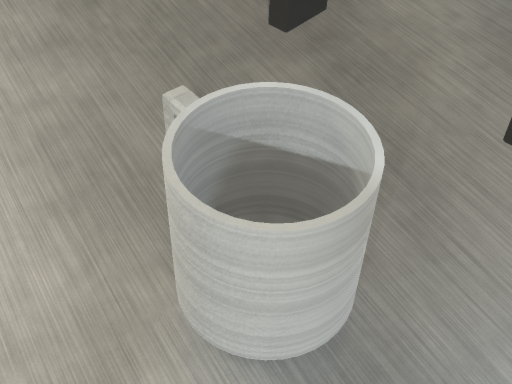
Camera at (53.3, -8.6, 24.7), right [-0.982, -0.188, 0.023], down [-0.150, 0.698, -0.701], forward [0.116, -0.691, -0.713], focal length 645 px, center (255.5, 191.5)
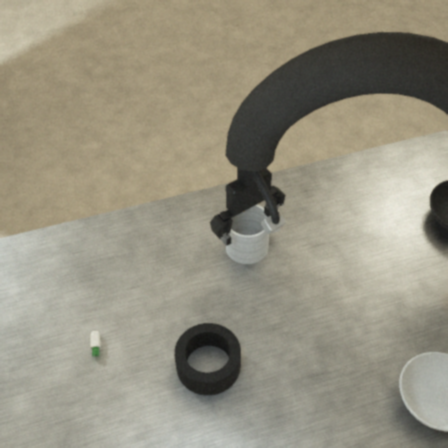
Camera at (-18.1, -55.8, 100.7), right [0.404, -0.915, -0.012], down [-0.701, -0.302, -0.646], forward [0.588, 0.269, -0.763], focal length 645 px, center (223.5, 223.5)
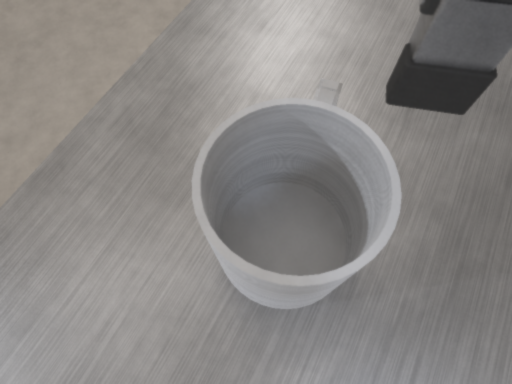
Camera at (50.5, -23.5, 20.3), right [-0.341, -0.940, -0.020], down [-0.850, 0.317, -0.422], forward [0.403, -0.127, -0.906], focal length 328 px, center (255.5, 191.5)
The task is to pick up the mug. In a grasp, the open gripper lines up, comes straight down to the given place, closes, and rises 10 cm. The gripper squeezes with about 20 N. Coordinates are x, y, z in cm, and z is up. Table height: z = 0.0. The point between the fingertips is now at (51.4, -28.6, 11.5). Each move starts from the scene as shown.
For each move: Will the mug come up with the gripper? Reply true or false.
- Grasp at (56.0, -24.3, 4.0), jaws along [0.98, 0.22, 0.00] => false
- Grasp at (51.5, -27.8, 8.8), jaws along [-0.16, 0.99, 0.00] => false
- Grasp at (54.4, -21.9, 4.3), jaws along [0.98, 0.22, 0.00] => false
